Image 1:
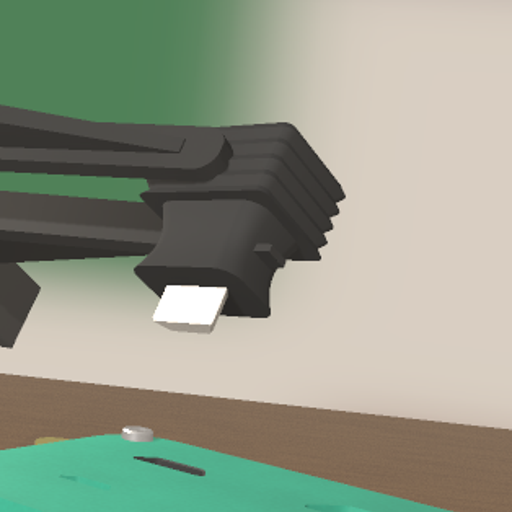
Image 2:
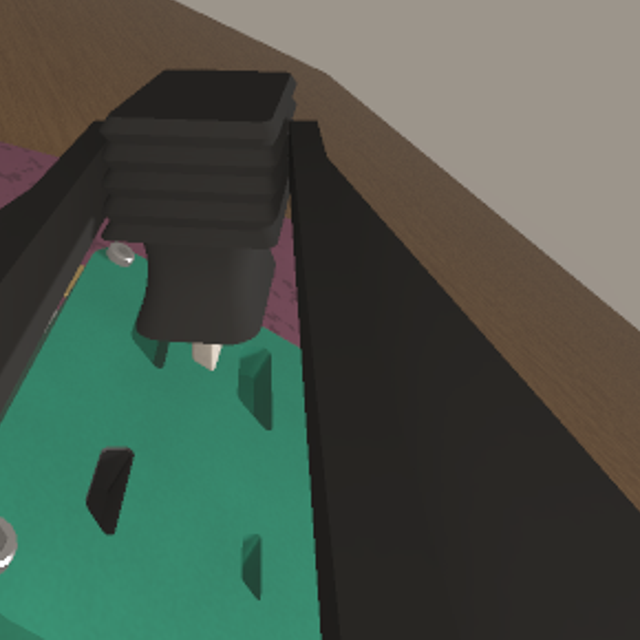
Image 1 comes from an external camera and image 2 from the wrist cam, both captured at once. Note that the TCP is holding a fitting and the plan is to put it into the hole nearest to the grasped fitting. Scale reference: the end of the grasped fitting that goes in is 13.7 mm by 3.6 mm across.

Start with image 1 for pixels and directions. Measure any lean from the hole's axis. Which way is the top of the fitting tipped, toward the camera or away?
away

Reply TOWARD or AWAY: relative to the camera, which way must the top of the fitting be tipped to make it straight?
TOWARD

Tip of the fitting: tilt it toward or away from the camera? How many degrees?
Away, 28°

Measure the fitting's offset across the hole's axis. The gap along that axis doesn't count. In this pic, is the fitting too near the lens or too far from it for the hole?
Too near

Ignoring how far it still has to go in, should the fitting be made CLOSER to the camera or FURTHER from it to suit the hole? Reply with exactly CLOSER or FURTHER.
FURTHER

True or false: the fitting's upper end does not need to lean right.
true
